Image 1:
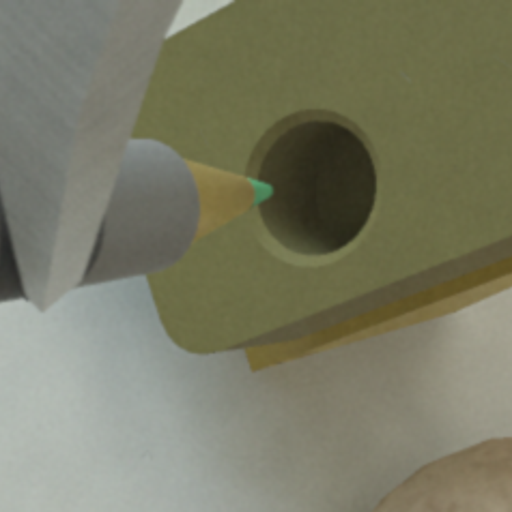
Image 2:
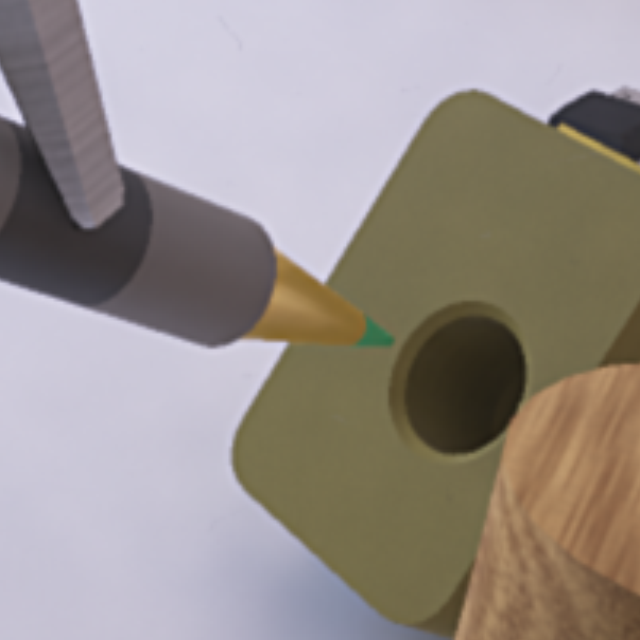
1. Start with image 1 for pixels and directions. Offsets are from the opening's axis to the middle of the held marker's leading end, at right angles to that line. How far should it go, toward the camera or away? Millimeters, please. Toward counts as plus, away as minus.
-2 mm
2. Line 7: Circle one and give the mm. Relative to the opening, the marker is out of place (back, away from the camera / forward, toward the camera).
Forward, toward the camera, 2 mm
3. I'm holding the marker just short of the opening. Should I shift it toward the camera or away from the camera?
I should shift it away from the camera.
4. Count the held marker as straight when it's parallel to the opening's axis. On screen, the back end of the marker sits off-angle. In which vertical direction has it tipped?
Down
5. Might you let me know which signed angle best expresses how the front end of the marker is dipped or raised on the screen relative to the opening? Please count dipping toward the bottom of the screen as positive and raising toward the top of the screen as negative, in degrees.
-4°
